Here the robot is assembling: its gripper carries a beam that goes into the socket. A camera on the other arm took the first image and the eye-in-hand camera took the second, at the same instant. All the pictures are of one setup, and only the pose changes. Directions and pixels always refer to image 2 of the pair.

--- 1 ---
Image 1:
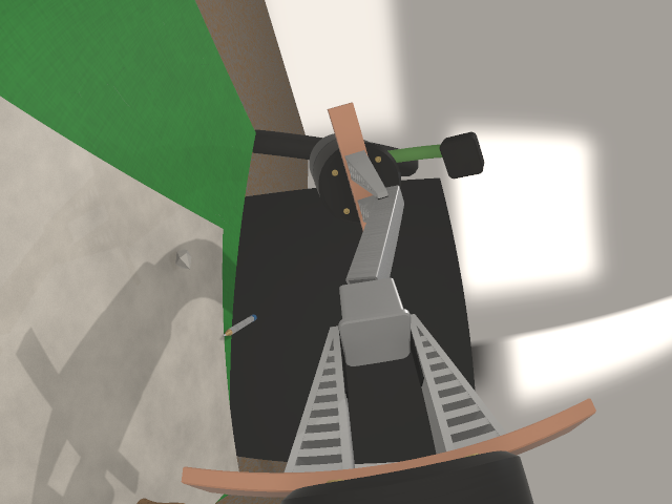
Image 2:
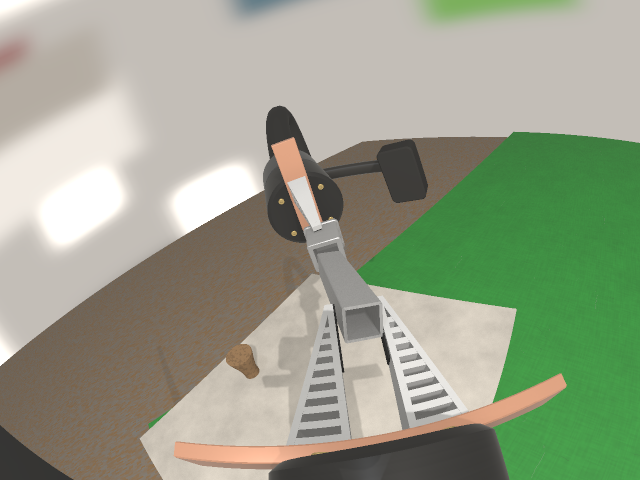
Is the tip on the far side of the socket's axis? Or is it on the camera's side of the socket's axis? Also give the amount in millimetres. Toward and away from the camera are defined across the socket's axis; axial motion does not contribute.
0 mm
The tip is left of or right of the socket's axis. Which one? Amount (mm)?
0 mm
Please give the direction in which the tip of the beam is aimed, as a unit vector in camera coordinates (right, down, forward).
[-0.11, -0.18, 0.98]

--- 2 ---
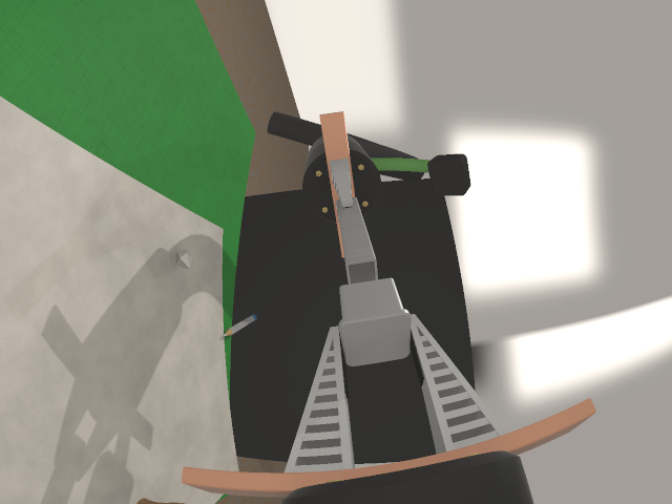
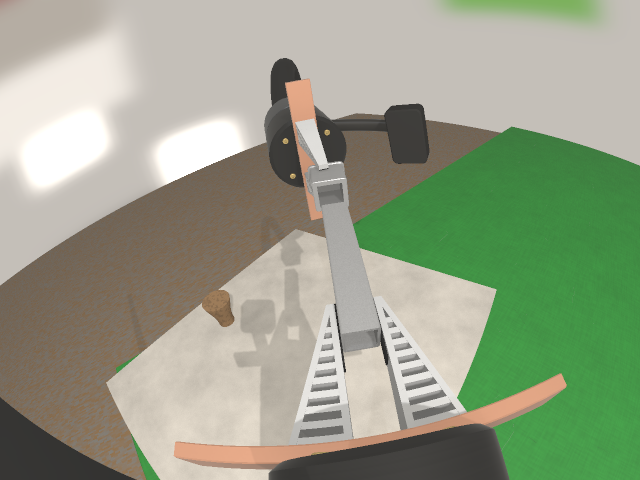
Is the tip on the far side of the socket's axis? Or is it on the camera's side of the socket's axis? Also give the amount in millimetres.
0 mm
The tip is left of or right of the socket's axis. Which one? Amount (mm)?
0 mm
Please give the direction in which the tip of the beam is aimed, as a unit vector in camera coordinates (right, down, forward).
[-0.08, -0.63, 0.77]
